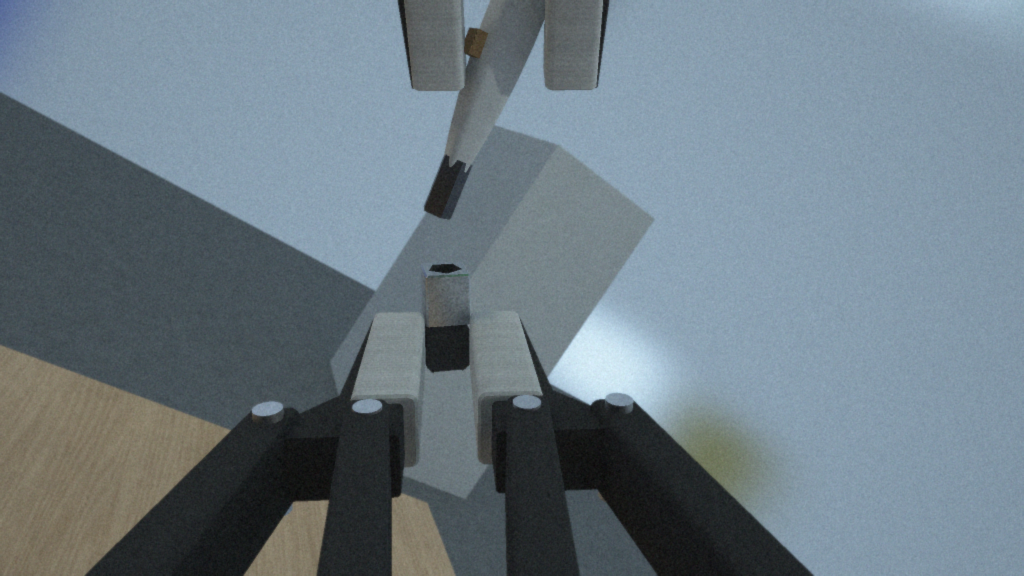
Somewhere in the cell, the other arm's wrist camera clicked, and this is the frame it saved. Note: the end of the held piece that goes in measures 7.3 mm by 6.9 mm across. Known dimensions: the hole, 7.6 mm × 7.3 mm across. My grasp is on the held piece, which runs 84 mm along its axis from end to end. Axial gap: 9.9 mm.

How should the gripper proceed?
Tilt the held piece's rear end 22° to the left and 4° toward the viewer, pivoting on its leading end. Roll it 11° clockwise, as seen from its rear end. Move the held piece 2 mm to the right and 12 mm toward the viewer. Then push it straight in.
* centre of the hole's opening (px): [444, 268]
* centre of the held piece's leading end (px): [435, 214]
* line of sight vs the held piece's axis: 82°
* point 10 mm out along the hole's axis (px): [444, 225]
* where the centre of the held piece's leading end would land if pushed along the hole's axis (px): [435, 254]
